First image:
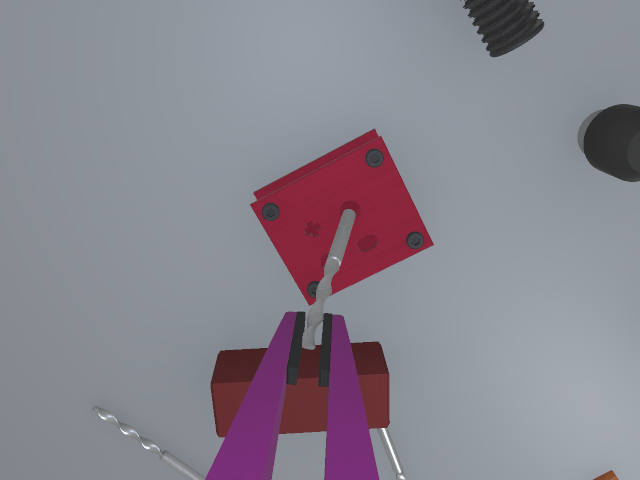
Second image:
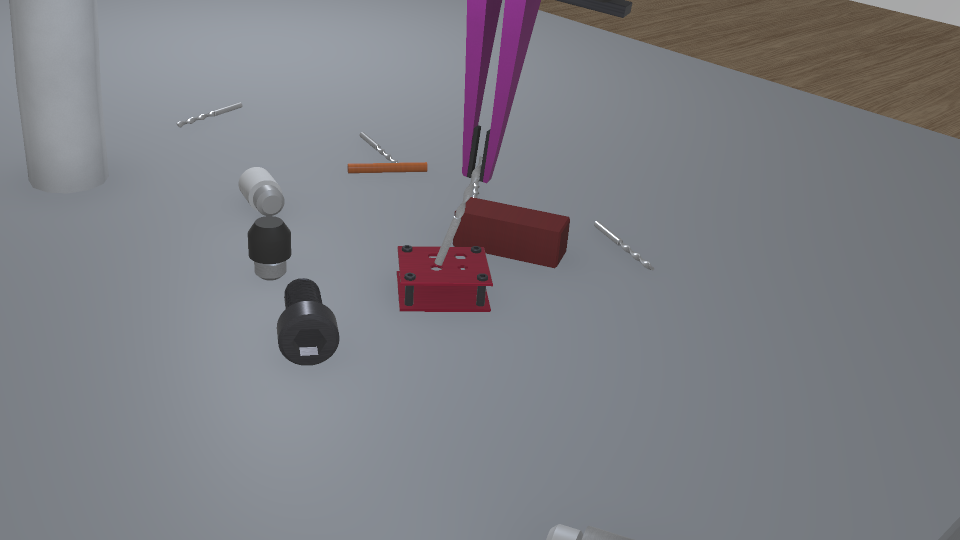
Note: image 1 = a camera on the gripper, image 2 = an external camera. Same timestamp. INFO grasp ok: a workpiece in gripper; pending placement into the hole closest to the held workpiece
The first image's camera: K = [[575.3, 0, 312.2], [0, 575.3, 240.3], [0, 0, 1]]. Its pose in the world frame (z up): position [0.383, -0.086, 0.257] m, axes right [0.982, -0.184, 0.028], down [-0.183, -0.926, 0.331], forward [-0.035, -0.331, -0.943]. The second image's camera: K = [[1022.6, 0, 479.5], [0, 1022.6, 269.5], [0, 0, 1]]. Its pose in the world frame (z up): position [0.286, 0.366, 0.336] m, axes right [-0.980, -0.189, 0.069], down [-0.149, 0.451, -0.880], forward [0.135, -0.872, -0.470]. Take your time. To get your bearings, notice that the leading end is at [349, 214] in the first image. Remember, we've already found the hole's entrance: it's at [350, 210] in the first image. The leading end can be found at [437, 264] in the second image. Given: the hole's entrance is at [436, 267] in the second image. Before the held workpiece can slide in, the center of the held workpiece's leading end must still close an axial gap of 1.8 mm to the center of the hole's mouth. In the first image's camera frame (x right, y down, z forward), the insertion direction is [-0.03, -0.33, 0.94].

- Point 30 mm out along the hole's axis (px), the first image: [358, 237]
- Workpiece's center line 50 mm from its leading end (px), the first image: [320, 302]
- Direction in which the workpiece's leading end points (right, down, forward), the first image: [0.22, -0.55, 0.81]
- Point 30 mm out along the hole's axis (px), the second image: [438, 220]
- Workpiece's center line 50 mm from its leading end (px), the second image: [470, 186]
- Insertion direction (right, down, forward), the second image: [-0.07, 0.88, 0.47]
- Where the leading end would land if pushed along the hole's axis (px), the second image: [437, 266]
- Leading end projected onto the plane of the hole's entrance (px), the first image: [348, 212]

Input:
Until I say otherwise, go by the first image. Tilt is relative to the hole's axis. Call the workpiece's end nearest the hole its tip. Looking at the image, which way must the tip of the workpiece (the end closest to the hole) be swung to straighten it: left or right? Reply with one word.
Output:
left

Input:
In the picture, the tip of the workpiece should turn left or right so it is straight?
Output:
left

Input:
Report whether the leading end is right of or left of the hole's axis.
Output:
Left

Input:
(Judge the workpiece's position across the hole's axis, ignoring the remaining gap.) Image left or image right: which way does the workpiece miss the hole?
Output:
Image left

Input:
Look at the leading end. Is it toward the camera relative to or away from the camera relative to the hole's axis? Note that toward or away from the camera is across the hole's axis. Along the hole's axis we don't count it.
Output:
Away

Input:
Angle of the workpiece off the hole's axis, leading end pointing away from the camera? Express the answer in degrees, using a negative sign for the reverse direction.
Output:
-10

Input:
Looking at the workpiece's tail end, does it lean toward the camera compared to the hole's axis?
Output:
No
